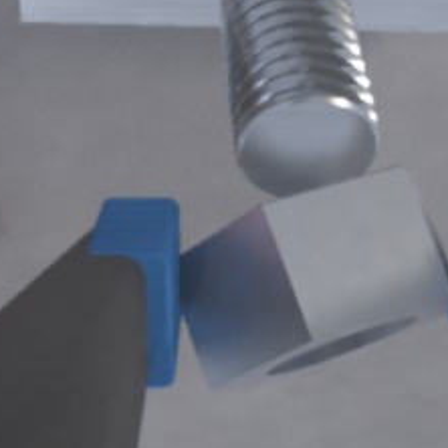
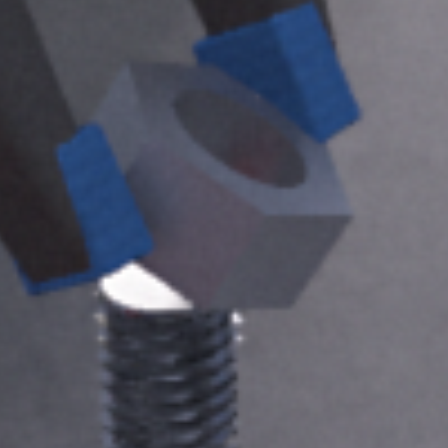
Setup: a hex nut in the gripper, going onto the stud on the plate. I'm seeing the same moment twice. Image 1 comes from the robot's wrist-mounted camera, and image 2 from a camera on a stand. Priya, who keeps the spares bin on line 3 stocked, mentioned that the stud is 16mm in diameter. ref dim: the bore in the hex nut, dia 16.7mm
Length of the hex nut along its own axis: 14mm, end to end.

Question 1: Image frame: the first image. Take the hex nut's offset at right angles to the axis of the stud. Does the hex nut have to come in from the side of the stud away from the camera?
Yes
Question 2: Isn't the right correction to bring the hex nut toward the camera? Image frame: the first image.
Yes
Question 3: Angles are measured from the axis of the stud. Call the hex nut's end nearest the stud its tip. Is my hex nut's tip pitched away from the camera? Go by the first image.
No.
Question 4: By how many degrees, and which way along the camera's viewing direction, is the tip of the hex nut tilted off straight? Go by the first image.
28° toward the camera
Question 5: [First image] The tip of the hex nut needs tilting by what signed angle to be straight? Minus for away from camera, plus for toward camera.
-28°
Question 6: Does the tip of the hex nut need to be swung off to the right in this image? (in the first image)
Yes.
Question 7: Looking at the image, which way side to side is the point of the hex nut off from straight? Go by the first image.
Left
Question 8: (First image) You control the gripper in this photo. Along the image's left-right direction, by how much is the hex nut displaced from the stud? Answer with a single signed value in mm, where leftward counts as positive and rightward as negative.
+2.4 mm
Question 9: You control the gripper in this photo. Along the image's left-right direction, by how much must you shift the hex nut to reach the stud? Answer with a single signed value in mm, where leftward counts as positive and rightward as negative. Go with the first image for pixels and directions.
-2.4 mm
